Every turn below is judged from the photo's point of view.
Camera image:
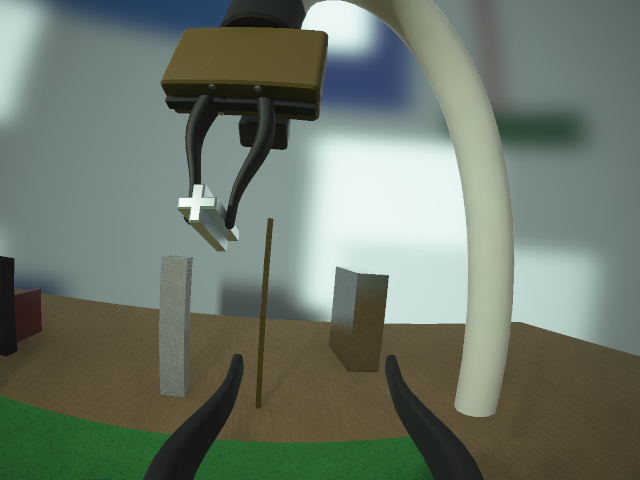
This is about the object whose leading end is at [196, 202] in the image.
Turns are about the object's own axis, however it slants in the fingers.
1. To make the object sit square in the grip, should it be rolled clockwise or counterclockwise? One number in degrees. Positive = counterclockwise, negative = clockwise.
-6
